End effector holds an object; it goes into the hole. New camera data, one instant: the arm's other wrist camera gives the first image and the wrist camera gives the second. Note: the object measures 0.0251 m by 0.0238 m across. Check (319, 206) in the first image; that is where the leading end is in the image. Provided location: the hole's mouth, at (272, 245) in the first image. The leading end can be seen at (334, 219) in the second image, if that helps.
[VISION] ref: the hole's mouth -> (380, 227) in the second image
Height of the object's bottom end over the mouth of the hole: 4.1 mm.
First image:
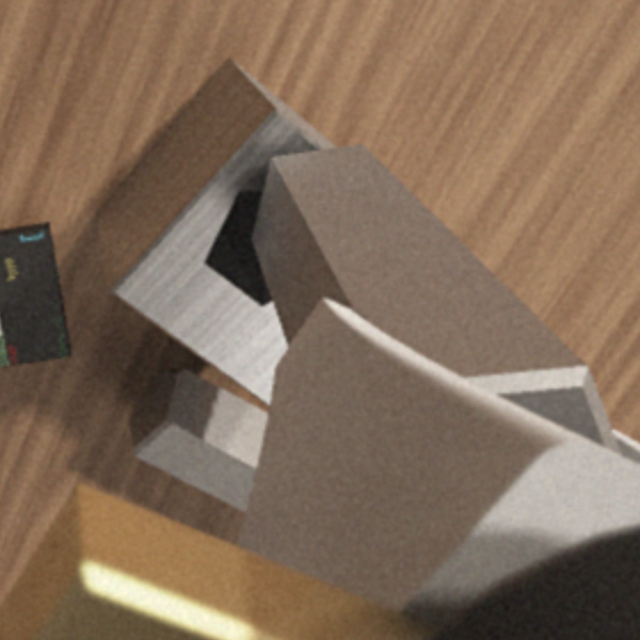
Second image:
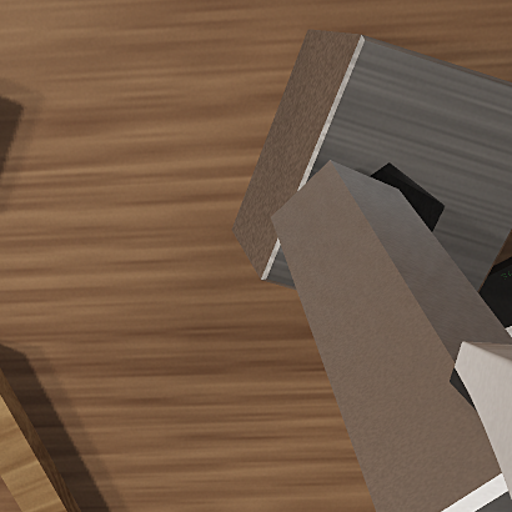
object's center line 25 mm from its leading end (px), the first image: (344, 246)
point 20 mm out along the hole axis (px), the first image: (298, 288)
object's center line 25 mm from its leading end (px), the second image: (361, 272)
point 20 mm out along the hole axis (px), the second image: (413, 253)
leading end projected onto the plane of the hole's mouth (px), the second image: (328, 215)
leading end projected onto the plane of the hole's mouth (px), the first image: (313, 198)

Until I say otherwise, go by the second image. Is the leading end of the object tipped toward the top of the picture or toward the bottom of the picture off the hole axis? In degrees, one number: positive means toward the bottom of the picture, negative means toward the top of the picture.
-8.4

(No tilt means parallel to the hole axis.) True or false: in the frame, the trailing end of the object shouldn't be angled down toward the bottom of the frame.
True

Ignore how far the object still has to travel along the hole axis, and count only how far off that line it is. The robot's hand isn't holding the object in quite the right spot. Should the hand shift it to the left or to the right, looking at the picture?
It should shift it to the right.

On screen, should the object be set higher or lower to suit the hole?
lower

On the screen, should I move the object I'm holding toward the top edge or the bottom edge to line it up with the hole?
bottom

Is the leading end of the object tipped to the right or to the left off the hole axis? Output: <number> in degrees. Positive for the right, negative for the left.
1.9

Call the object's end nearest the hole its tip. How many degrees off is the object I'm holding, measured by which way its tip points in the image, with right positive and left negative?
1.9°

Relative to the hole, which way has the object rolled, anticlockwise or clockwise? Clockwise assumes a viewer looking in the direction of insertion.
anticlockwise

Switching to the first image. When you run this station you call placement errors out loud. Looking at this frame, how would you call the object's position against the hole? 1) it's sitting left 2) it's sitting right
2

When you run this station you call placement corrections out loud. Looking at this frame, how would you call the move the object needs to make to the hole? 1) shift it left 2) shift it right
1

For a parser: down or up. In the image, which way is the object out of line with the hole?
up

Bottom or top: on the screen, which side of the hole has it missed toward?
top
